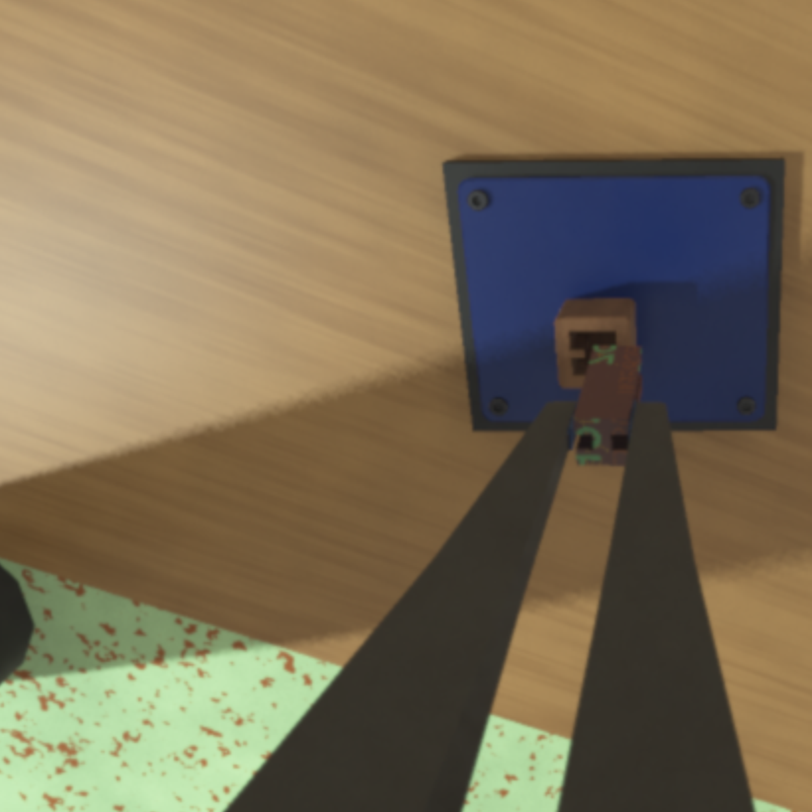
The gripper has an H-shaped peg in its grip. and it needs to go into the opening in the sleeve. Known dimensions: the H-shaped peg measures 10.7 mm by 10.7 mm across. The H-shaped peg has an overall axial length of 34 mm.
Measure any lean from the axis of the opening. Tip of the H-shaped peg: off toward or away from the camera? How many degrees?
Toward, 5.2°

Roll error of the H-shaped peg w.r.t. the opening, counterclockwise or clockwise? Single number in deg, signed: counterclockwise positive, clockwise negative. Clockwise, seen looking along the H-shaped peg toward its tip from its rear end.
-0.6

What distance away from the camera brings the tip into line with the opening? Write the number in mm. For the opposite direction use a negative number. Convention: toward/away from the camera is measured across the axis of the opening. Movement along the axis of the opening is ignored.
9

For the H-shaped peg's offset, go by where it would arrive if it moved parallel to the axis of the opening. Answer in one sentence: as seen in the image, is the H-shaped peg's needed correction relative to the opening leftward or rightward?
Its needed correction is leftward.

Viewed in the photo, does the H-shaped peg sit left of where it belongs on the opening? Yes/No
No

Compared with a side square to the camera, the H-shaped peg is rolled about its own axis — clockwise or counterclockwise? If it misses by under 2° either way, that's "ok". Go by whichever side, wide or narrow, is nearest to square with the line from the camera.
Counterclockwise
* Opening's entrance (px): (593, 353)
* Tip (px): (618, 367)
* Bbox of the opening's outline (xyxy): [569, 331, 617, 375]
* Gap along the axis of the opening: 28 mm
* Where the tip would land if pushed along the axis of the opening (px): (627, 329)
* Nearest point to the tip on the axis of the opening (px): (580, 394)
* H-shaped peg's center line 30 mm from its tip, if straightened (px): (605, 419)
